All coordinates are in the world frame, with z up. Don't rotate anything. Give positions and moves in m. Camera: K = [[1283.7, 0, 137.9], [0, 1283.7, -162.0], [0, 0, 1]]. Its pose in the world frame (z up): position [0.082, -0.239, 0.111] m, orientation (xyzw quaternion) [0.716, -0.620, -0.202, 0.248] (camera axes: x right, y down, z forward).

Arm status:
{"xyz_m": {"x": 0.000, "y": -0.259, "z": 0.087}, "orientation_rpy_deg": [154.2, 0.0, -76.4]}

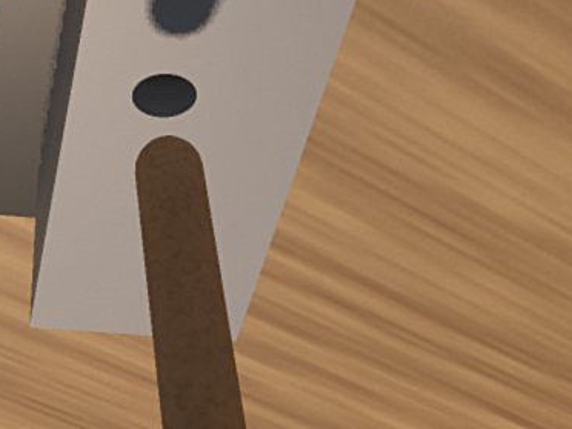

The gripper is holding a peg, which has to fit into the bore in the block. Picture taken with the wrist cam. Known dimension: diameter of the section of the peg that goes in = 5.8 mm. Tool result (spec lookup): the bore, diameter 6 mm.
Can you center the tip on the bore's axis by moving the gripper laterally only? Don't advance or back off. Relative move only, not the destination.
{"x": -0.003, "y": -0.001, "z": 0.000}
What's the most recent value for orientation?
[154.2, 0.0, -76.4]
